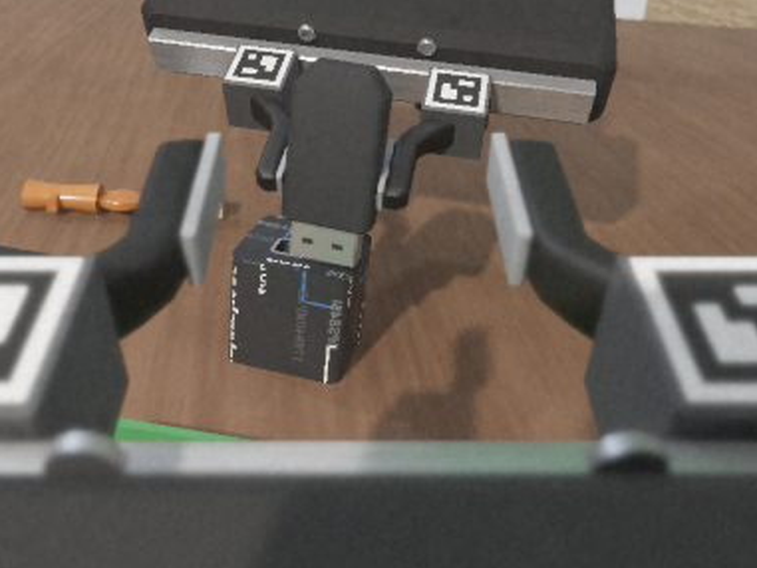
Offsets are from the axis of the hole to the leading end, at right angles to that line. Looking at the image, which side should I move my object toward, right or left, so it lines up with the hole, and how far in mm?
Left, 4 mm

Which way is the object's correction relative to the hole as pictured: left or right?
Left

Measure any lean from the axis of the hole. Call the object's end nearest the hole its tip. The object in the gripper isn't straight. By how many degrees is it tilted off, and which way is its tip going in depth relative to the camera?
3°, tip toward the camera

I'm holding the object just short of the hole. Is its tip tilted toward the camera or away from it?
Toward the camera.

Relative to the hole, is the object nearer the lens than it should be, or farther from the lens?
Nearer

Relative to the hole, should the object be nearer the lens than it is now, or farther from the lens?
Farther
